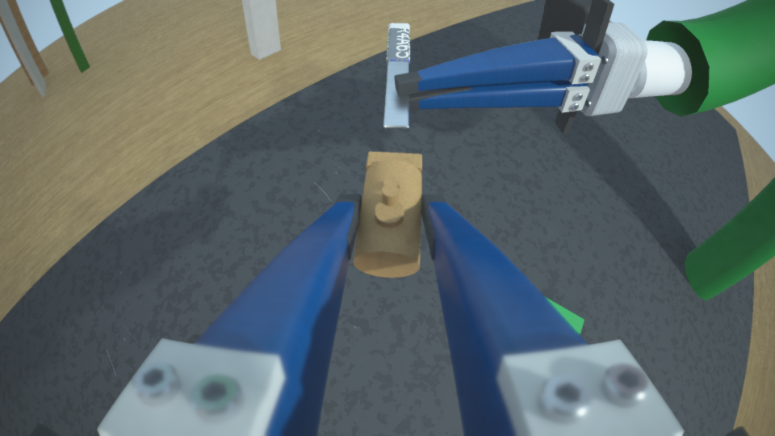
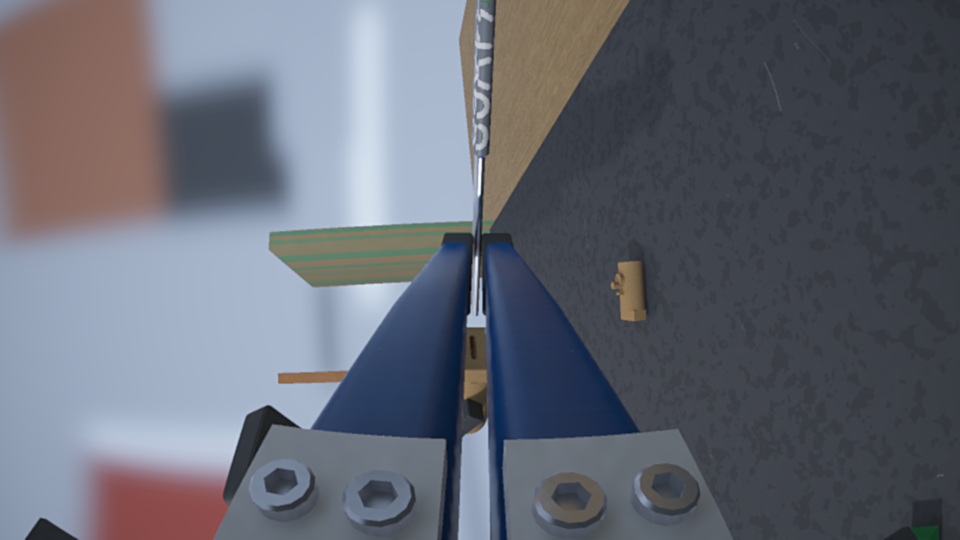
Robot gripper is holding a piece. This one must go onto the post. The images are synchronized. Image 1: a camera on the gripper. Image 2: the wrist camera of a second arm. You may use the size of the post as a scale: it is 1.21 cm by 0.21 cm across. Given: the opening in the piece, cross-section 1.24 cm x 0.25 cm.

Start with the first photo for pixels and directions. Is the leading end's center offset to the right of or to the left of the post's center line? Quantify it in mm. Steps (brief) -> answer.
Leading end at (395,162), post at (396,127)
Gap along the axis ≈ 21.3 mm
Pushed straight on, it lands at (396,128)
Its miss has a component of 0.2 px to the left
Scale that way ≈ 2.15 px/mm
Offset = 0.2 / 2.15 = 0.1 mm
Answer: 0.1 mm left
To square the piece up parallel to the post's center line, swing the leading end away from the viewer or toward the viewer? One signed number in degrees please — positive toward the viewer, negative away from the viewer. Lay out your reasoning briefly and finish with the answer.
Leading end at (395,162)
30 mm back along its center line: (390,221)
If it were straight, that would be at (393,223)
The difference has a component of 1.8 px toward the viewer
At about 1.36 px/mm, that's 1.8 / 1.36 = 1.3 mm
Its tail end leans asin(1.3 / 30) = 2° that way, so its leading end points away from the viewer
Answer: 2
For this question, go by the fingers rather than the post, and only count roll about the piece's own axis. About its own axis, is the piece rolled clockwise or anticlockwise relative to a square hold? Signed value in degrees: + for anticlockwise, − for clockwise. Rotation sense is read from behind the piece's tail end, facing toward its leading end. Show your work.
Across its leading end, its midline runs from (368,161) to (421,163)
Square in the fingers, that would run from (368,161) to (421,163)
So it's rolled about 0°
Answer: 0
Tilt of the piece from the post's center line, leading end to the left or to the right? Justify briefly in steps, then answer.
Leading end at (395,162)
30 mm back along its center line: (390,221)
If it were straight, that would be at (393,223)
The difference has a component of 3.0 px to the left
At about 2.67 px/mm, that's 3.0 / 2.67 = 1.1 mm
Its tail end leans asin(1.1 / 30) = 2° that way, so its leading end points to the right
Answer: Right
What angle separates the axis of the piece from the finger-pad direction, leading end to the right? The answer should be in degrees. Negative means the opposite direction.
4
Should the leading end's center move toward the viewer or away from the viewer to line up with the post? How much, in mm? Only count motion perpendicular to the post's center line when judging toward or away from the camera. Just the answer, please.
0.1 mm toward
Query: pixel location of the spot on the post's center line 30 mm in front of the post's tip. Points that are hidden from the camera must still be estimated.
(394,178)
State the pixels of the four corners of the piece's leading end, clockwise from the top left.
(368,150), (422,153), (420,173), (369,170)
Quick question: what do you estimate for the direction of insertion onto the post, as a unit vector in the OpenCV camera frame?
[0.04, -0.85, 0.52]
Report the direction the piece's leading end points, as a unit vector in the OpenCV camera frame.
[0.07, -0.83, 0.55]
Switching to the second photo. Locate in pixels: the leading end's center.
(473,347)
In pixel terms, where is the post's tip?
(474,305)
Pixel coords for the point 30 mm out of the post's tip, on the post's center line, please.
(472,362)
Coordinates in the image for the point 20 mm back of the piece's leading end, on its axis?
(469,378)
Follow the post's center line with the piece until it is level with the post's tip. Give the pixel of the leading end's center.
(474,305)
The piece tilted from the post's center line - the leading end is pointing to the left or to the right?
Right
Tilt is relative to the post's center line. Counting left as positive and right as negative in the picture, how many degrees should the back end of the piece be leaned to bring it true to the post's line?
-3°
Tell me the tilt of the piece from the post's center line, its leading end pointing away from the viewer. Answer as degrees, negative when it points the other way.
-2
